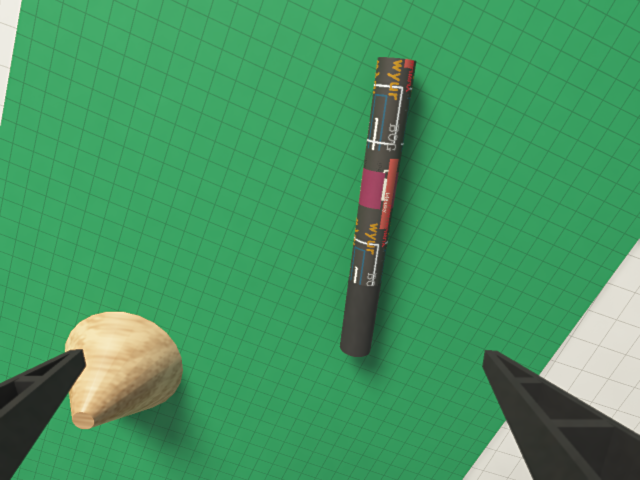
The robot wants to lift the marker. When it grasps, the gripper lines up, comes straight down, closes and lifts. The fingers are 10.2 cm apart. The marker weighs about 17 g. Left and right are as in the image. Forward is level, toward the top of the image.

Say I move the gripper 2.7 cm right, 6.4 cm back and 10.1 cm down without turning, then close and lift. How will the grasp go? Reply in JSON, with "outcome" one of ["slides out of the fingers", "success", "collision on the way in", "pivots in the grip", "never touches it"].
{"outcome": "success"}
